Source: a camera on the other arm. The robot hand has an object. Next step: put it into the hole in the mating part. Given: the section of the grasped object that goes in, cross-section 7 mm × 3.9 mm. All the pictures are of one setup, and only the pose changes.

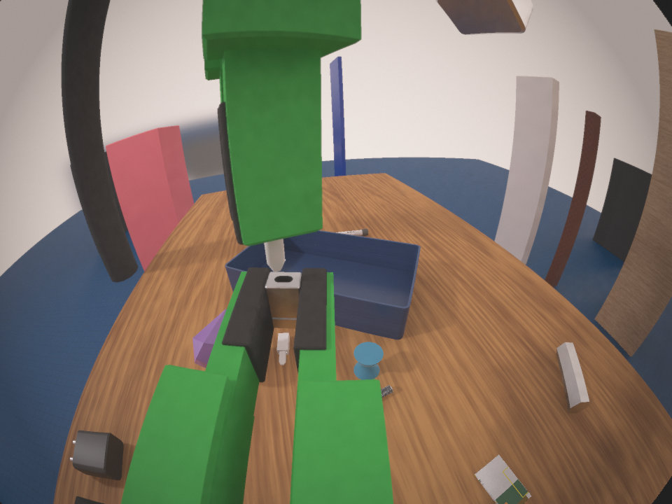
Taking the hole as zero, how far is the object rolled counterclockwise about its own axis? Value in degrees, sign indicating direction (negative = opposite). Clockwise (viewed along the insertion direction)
25
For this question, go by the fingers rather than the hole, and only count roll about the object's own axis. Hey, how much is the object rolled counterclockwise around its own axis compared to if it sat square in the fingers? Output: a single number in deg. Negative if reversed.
0
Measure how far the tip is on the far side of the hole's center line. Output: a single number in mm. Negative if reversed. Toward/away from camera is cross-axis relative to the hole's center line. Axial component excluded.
0.5
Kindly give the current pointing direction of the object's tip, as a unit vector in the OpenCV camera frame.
[0.00, 0.86, 0.51]
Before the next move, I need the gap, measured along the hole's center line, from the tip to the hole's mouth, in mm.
4.2 mm

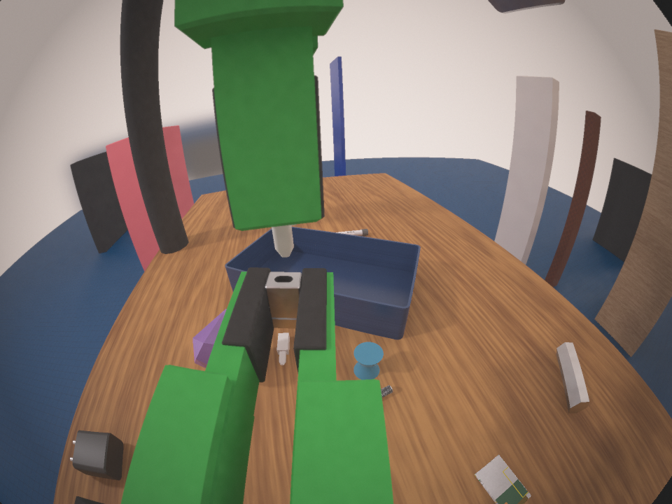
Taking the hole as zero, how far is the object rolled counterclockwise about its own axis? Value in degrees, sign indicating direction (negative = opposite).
5
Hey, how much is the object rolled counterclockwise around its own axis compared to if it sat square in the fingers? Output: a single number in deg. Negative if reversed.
-5
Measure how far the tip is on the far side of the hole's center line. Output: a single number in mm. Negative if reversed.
2.3
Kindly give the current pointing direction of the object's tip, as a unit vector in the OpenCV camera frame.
[0.02, 0.80, 0.59]
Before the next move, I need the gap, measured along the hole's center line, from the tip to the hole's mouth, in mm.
9.1 mm

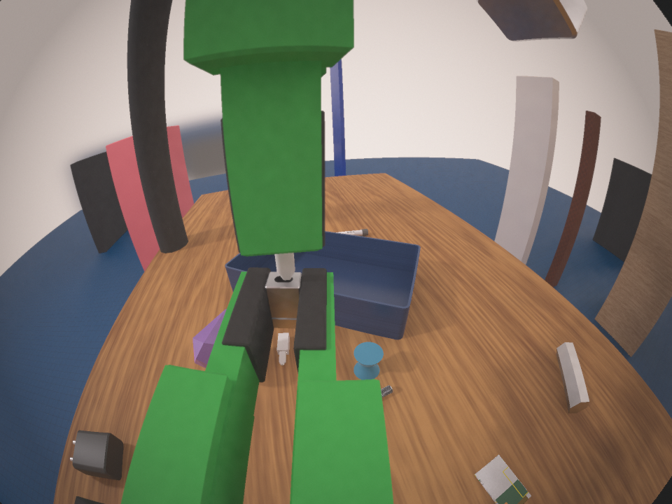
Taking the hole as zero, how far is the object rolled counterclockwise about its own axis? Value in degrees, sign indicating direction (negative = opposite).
5
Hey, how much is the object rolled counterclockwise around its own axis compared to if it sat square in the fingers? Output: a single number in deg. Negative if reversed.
-4
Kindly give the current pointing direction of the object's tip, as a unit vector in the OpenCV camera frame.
[0.00, 0.85, 0.52]
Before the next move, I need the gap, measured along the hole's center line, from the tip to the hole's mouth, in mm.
0.2 mm

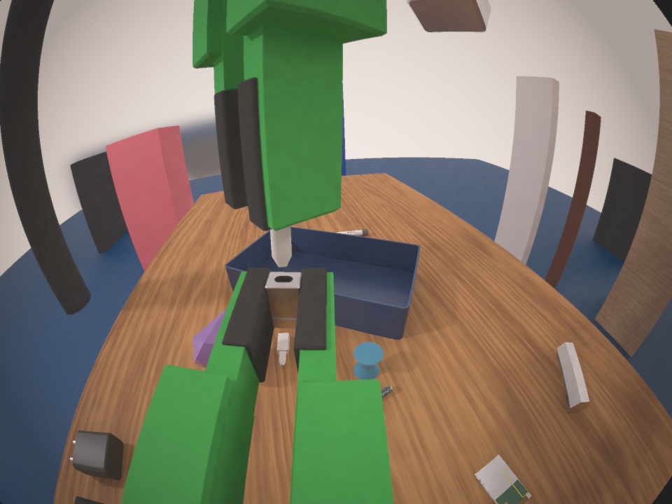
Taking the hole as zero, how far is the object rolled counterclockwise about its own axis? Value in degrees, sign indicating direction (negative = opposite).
16
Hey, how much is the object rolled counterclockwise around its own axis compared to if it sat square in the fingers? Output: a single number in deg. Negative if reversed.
-25
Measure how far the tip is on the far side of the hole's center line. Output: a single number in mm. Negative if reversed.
-5.5
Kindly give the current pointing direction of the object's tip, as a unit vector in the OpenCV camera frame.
[0.01, 0.96, 0.28]
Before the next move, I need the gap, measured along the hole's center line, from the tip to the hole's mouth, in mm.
9.8 mm

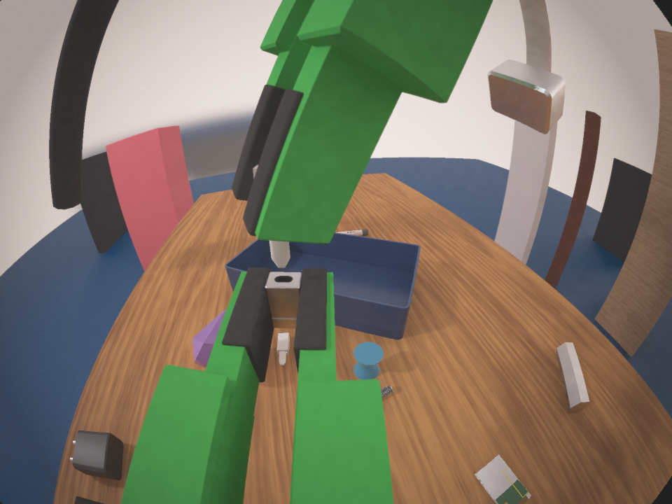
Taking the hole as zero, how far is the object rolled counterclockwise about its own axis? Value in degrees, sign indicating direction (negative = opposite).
0
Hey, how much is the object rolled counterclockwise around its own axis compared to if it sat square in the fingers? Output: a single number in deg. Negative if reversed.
-27
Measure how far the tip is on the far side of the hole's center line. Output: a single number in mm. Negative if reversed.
-0.1
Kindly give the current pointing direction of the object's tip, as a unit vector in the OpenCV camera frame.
[0.00, 0.86, 0.51]
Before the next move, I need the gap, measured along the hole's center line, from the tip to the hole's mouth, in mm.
6.1 mm

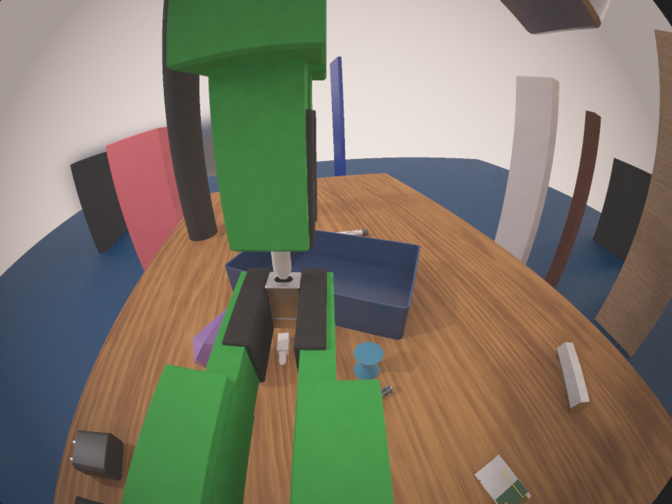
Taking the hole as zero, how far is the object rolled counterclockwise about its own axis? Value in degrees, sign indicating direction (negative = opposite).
0
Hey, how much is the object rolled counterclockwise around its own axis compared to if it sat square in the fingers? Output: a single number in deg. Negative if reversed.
0
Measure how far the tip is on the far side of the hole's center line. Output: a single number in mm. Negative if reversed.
0.0
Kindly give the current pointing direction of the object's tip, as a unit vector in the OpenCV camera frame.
[0.00, 0.86, 0.51]
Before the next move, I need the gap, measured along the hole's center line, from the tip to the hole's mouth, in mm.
0.7 mm

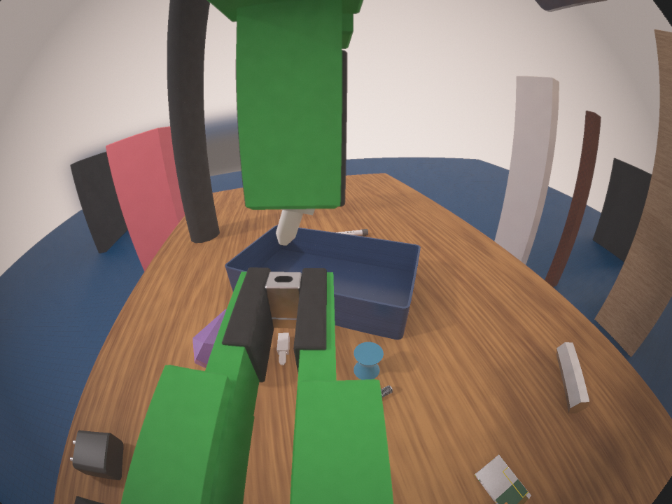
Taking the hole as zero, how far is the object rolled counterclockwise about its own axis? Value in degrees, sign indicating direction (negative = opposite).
15
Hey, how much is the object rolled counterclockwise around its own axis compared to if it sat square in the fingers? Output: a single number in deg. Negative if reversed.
16
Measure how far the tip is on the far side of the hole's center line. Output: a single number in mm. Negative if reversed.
-0.9
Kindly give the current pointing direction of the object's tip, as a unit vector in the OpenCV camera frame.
[-0.33, 0.77, 0.54]
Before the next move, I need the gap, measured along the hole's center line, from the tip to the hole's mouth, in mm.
16.2 mm

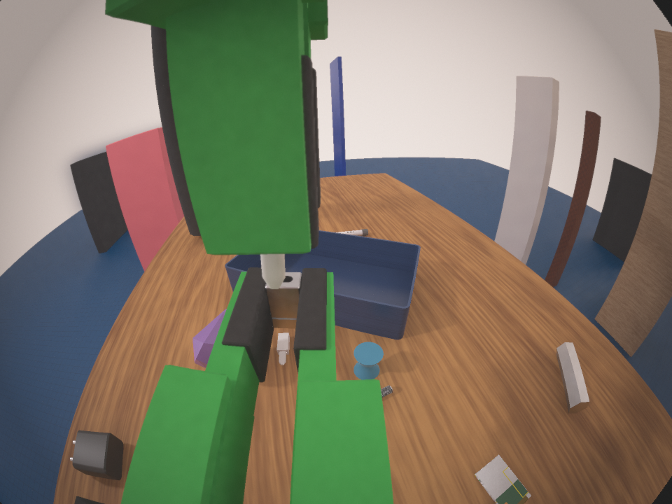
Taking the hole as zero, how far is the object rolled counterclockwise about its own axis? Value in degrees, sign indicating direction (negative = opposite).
-1
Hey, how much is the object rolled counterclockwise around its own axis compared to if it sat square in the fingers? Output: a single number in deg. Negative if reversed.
-1
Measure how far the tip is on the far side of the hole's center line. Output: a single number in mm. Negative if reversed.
-18.6
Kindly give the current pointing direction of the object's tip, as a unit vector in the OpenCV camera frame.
[-0.04, 0.91, 0.42]
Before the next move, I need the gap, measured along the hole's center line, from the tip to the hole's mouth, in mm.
11.1 mm
